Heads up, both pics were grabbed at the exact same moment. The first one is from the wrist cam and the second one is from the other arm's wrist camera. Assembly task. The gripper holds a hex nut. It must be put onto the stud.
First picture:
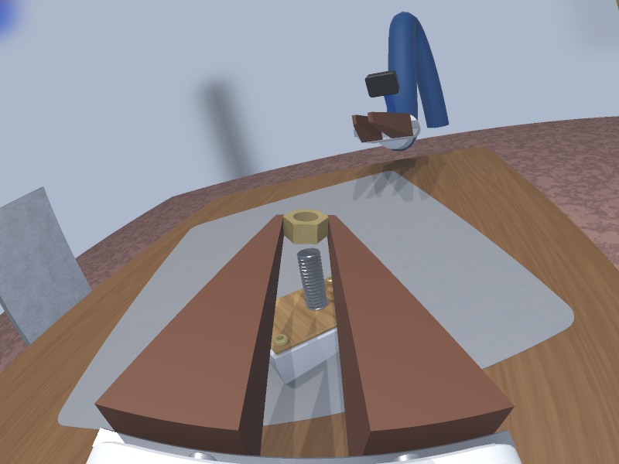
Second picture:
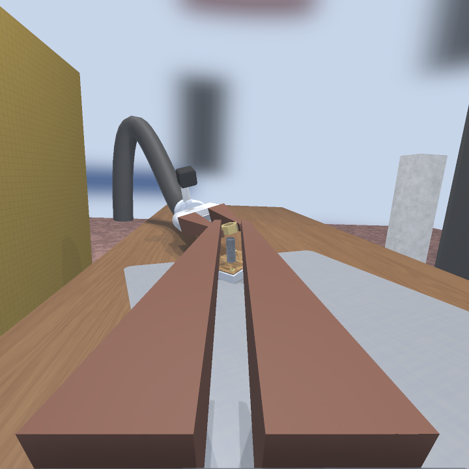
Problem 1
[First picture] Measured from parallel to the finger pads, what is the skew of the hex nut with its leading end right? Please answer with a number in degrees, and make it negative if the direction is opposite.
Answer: 0
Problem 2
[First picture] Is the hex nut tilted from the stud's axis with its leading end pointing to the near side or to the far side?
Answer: far side
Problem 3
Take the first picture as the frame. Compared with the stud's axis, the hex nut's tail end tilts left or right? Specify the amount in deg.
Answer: 9 deg right
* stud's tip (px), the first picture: (308, 252)
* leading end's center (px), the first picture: (305, 235)
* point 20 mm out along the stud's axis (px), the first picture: (301, 213)
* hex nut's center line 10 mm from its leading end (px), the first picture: (305, 216)
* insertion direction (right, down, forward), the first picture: [0.15, 0.94, 0.31]
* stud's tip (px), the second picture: (230, 238)
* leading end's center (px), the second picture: (230, 232)
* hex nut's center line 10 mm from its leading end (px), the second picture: (228, 224)
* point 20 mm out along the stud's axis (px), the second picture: (229, 223)
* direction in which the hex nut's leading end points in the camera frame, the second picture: [0.23, 0.93, 0.27]
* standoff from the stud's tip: 8.4 mm
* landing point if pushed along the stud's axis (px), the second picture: (230, 238)
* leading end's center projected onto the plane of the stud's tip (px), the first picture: (308, 251)
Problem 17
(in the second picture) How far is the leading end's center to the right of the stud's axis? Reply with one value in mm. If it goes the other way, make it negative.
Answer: 0.6
